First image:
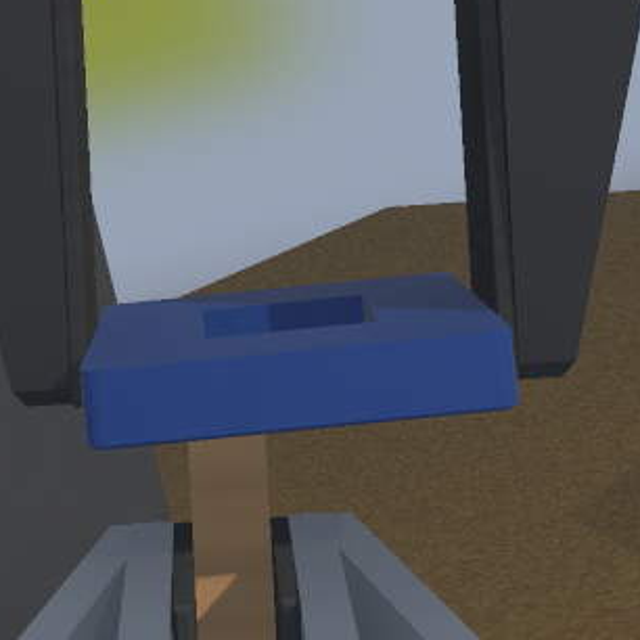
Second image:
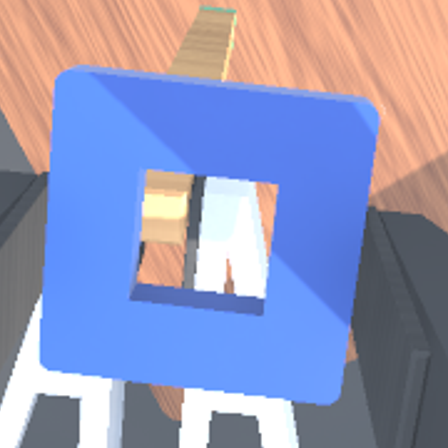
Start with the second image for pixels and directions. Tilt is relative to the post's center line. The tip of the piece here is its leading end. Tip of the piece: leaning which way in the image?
Right
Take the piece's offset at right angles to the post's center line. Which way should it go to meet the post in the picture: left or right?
Left
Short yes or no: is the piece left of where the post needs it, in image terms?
No
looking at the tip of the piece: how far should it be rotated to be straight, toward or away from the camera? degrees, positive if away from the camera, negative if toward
-4°
